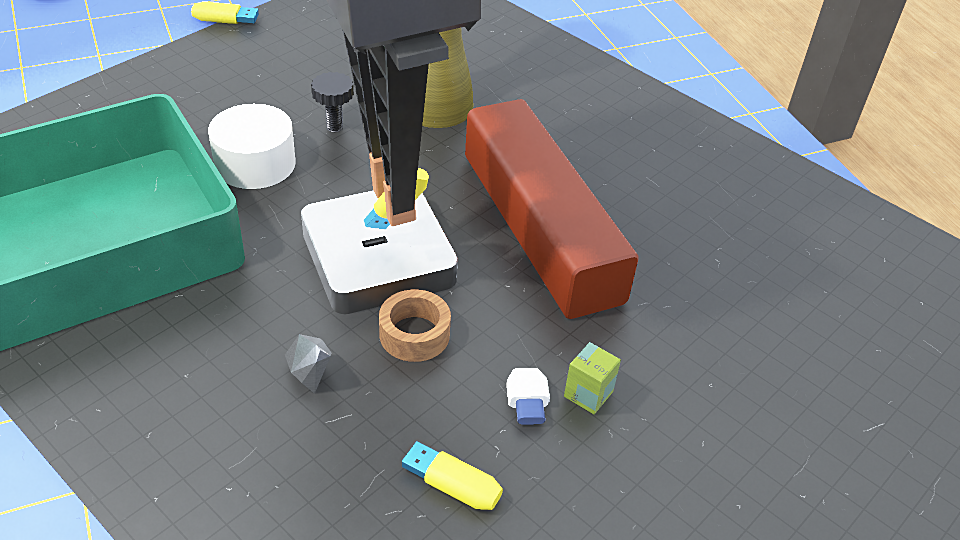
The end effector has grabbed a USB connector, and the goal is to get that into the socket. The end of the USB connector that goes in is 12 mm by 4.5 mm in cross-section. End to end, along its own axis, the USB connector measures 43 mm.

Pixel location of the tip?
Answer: (374, 224)
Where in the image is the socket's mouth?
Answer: (374, 241)
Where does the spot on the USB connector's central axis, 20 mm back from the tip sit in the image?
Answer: (395, 201)
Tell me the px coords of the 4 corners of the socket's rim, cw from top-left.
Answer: (361, 241), (385, 235), (388, 242), (364, 247)
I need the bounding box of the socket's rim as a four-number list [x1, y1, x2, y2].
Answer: [361, 235, 388, 247]
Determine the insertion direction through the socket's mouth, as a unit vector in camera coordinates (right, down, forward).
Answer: [-0.05, 0.71, 0.70]
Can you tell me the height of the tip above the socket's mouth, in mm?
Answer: 11.8
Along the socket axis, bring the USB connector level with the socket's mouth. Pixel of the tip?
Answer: (375, 242)
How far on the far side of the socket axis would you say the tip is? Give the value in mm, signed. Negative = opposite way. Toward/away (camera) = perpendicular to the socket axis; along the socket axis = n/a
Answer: -0.3
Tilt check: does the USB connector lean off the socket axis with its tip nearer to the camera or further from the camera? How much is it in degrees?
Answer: 9° further
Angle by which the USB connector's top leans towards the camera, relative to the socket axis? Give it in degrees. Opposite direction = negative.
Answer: 9
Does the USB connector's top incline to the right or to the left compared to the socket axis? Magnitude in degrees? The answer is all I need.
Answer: 30° right
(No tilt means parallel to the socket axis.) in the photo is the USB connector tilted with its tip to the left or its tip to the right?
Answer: left
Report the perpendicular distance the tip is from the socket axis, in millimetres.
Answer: 0.3
